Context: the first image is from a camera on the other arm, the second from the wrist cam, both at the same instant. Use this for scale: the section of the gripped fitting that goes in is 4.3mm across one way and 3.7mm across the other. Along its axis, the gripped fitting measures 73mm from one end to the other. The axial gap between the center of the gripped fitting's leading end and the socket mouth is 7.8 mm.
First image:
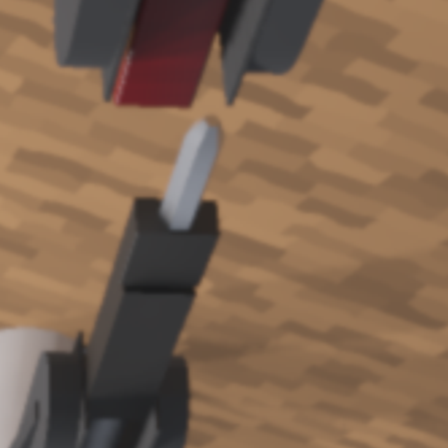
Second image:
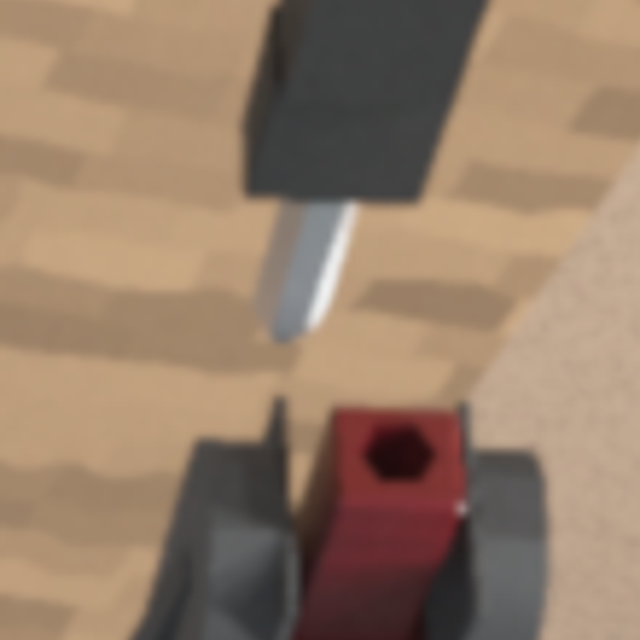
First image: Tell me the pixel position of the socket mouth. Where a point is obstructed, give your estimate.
(150, 82)

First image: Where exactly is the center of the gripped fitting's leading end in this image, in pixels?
(211, 120)

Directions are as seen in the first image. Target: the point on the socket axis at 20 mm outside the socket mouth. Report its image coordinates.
(110, 216)

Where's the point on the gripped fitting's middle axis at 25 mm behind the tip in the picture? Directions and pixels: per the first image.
(157, 271)

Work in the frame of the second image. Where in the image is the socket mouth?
(397, 452)

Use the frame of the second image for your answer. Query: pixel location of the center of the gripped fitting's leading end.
(280, 331)

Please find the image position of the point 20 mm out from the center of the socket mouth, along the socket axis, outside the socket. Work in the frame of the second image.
(474, 247)

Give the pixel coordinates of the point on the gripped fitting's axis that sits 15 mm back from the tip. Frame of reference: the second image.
(329, 166)

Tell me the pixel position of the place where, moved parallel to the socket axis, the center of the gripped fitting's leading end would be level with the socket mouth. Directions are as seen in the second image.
(257, 408)

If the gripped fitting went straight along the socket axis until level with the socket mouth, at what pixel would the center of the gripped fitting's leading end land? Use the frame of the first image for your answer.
(232, 63)

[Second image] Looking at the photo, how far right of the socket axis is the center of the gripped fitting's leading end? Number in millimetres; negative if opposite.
-9

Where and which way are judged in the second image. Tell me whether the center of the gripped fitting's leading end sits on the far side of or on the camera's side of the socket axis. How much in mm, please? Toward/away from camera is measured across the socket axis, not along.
0 mm
